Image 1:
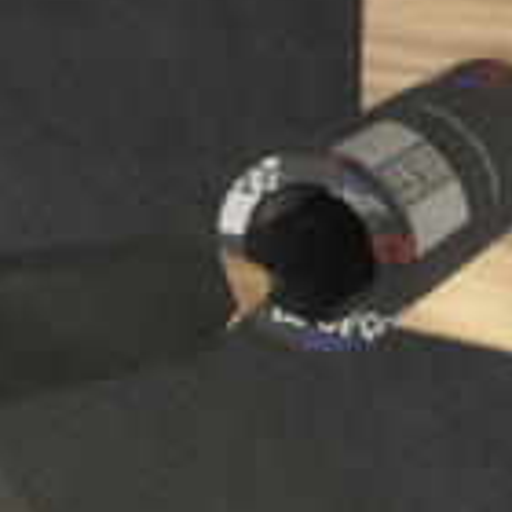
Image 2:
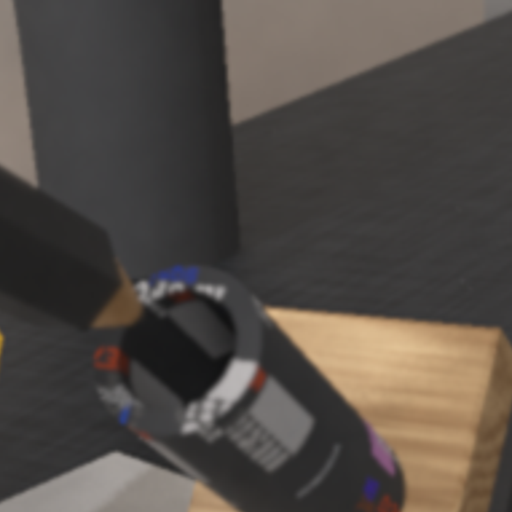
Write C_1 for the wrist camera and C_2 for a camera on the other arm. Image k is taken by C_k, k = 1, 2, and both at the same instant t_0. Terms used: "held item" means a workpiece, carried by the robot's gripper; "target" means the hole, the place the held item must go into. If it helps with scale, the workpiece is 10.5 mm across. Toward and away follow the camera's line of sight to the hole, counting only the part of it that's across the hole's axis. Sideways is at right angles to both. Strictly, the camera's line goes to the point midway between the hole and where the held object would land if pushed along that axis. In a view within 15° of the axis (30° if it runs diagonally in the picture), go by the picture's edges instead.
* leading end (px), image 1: (274, 278)
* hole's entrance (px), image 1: (308, 253)
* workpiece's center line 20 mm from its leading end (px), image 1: (153, 300)
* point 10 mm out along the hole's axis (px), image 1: (260, 283)
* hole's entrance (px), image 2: (176, 348)
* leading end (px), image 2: (143, 316)
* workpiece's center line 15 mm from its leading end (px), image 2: (72, 279)
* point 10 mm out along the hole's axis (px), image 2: (133, 309)
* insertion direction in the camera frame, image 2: [0.44, 0.34, 0.83]
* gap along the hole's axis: 7.5 mm
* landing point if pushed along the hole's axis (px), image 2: (175, 346)
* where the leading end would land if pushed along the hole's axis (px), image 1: (310, 256)

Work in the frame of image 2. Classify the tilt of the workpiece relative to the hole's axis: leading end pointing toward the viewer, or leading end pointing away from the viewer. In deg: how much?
away, 9°

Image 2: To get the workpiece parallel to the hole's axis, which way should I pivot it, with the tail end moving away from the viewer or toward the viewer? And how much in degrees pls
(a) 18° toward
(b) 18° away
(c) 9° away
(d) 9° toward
c

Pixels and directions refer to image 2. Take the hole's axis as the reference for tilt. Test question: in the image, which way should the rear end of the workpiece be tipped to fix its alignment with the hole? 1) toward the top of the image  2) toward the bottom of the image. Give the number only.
1
